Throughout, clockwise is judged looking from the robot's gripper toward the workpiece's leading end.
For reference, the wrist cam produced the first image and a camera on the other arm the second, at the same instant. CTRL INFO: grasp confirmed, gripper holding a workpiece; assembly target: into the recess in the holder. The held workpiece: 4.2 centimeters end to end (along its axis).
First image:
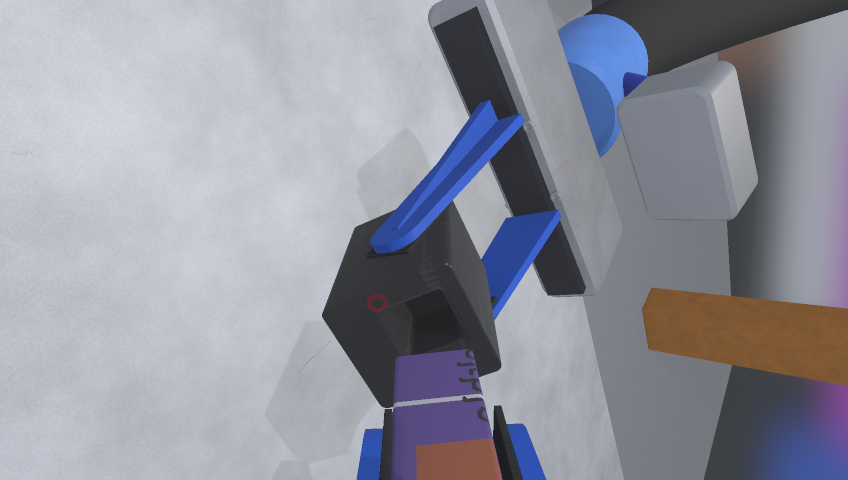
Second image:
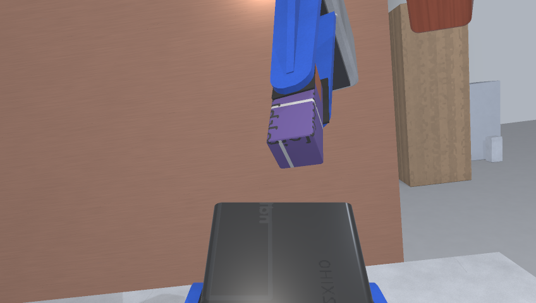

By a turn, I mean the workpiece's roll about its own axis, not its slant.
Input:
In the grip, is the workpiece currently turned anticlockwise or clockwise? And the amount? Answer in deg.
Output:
5° anticlockwise

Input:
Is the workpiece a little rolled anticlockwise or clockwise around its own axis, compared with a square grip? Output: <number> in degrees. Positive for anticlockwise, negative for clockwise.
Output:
5
